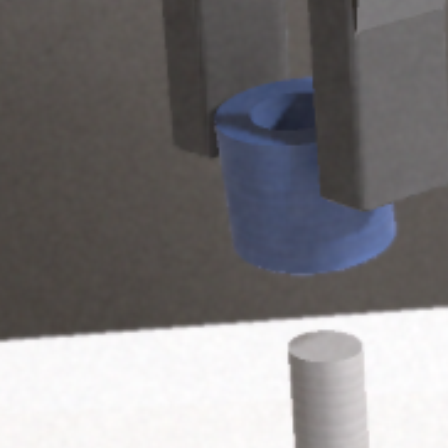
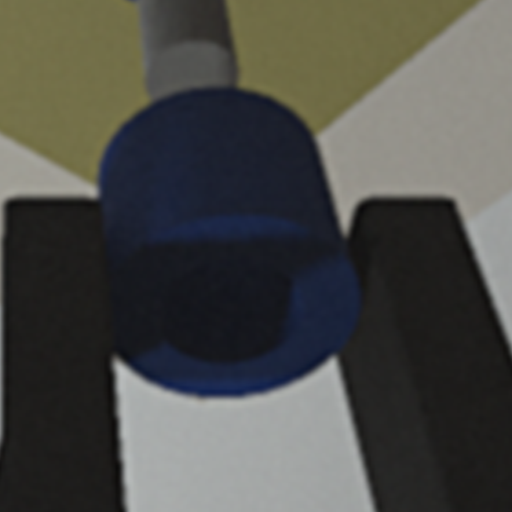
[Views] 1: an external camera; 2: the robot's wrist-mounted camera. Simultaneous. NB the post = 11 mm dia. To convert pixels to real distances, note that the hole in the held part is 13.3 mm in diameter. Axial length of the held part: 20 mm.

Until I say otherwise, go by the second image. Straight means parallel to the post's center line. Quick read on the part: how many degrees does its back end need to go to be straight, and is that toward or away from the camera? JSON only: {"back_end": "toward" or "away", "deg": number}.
{"back_end": "away", "deg": 5}
